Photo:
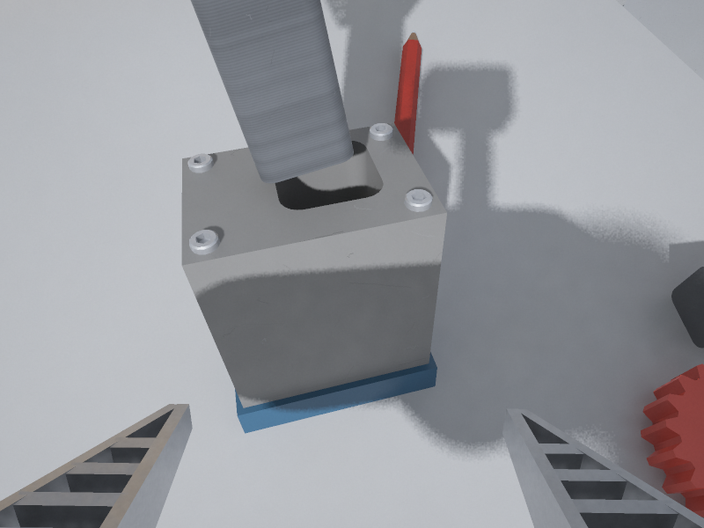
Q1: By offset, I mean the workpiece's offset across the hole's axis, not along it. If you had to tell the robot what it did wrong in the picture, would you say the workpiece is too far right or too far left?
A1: I'd say it's too far left.
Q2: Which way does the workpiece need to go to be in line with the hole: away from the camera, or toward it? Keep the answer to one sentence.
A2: It needs to go toward the camera.
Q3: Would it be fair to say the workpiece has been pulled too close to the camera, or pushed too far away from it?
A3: pushed
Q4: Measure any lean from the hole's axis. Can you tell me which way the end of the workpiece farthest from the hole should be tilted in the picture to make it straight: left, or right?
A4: Right
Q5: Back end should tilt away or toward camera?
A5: toward
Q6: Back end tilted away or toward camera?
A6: away
